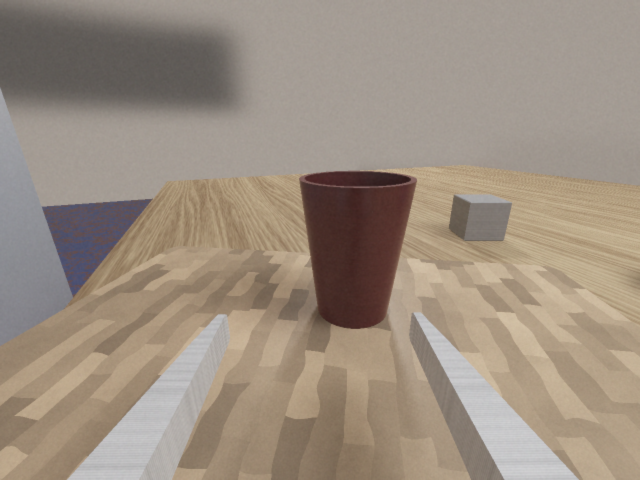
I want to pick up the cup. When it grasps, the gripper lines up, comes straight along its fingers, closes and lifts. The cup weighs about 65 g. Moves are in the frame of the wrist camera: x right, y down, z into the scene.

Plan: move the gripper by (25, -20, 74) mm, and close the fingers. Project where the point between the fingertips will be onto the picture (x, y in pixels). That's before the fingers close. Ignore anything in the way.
(355, 264)

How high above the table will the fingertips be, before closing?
39 mm

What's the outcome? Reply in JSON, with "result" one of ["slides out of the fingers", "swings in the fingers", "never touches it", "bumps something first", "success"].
{"result": "success"}

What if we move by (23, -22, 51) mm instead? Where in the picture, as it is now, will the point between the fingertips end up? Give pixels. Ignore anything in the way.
(358, 263)

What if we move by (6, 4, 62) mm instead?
(328, 303)

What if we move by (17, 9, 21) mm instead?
(353, 330)
